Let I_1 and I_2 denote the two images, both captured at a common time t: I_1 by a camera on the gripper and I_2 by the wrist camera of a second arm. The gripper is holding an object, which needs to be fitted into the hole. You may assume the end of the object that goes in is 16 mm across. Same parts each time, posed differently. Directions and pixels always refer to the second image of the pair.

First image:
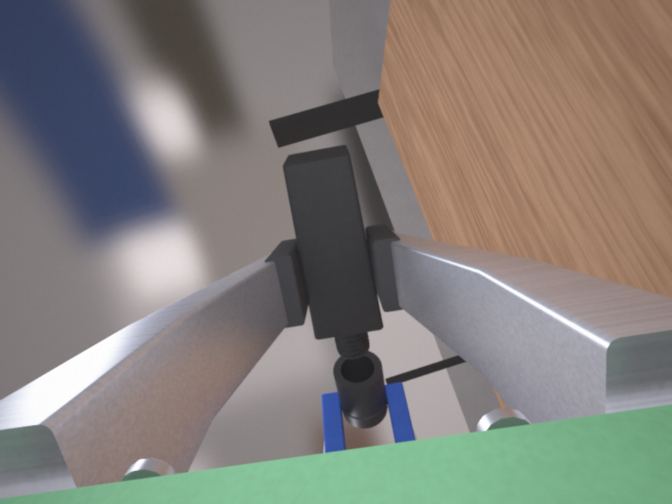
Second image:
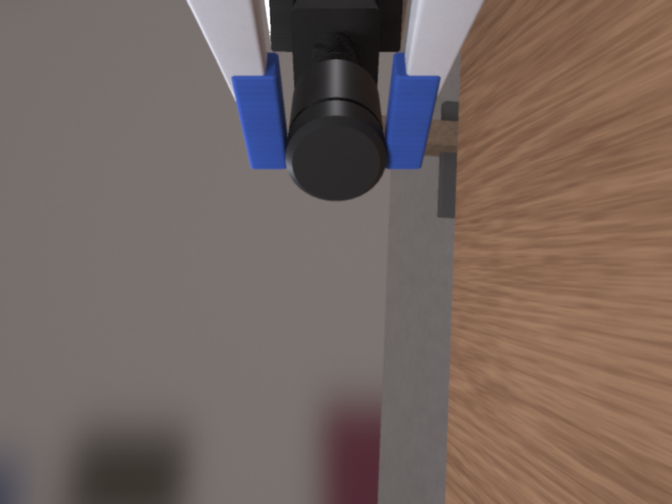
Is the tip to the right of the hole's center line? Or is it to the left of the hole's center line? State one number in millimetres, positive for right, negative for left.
0.0
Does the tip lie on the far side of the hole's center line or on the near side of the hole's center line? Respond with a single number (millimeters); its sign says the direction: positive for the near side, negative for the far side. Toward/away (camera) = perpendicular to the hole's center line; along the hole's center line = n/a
0.2
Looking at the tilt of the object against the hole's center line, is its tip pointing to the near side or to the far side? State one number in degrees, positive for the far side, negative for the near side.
-3
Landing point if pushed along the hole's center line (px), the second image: (336, 100)

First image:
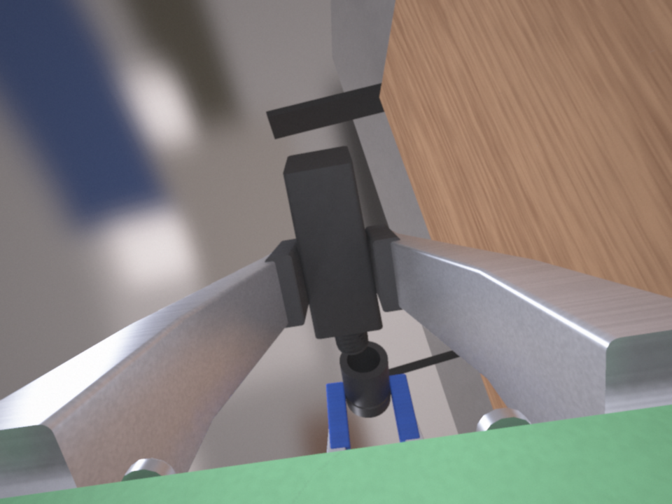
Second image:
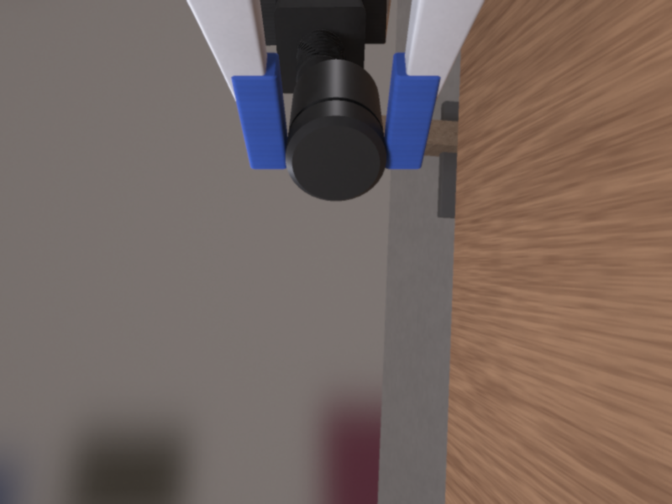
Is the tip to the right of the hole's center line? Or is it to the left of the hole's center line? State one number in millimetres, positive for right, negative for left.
-4.3
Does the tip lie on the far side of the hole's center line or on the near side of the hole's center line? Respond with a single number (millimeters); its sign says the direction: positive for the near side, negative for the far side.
0.1
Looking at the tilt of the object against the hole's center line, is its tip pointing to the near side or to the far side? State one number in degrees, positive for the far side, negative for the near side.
1
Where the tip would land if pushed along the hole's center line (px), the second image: (320, 100)

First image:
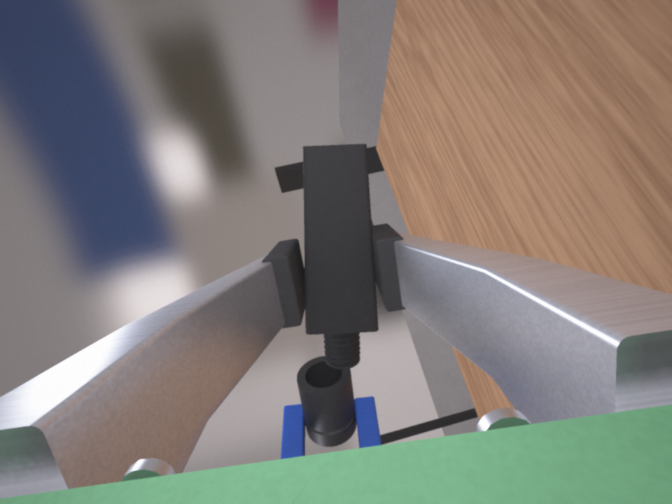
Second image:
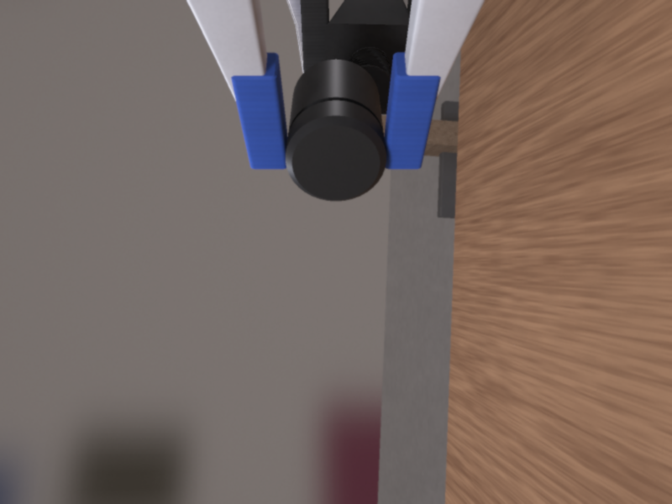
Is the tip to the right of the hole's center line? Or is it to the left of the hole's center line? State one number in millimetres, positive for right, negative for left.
9.2
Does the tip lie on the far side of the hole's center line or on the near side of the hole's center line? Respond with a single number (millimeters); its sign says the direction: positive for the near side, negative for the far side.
-0.9
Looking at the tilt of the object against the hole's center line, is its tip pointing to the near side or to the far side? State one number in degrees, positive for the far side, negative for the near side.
-8
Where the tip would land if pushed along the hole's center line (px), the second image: (368, 102)

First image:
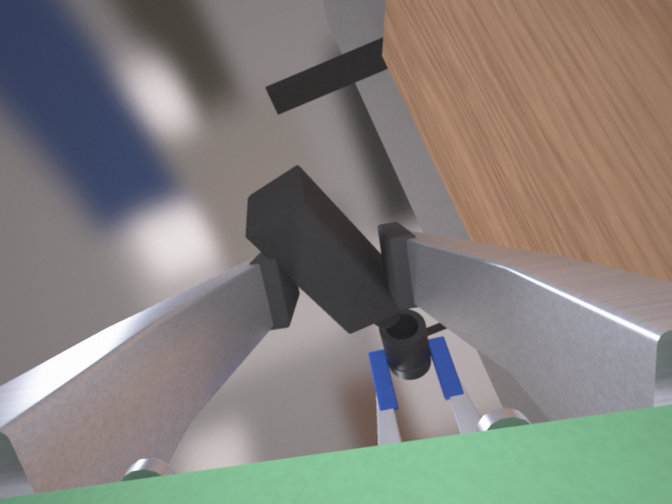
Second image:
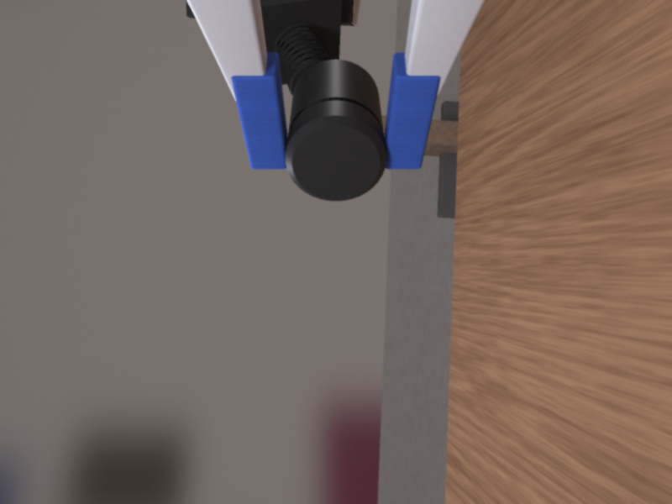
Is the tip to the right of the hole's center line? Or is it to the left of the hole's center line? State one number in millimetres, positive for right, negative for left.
-6.2
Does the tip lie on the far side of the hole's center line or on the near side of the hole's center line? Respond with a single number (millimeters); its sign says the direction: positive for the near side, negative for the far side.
-0.5
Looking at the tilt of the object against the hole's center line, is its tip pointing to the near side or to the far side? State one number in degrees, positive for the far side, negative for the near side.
12
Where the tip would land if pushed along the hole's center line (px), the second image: (314, 102)

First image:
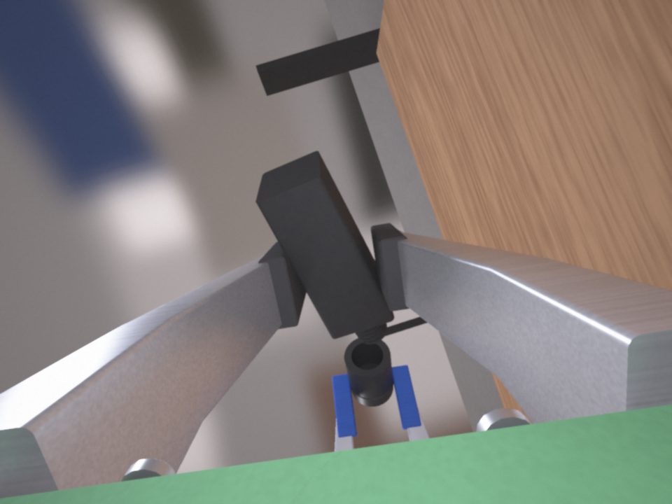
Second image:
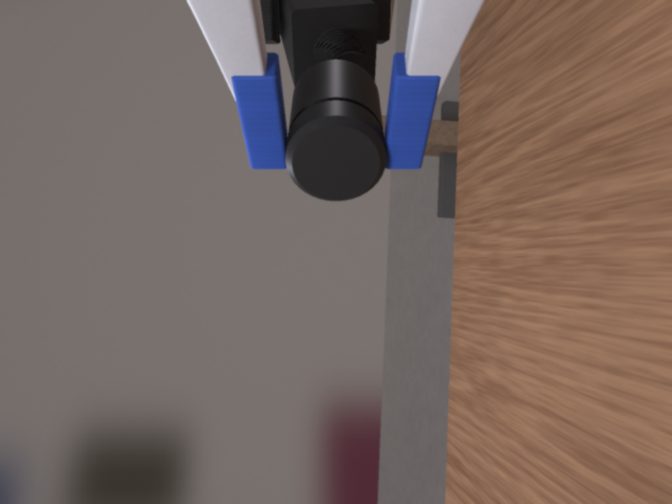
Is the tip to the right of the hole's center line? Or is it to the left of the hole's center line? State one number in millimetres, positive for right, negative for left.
4.5
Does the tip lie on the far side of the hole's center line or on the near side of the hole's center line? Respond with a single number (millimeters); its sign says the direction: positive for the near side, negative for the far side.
-1.2
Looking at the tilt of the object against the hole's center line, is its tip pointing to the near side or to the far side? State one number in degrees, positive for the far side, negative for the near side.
1
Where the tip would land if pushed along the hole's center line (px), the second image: (351, 104)
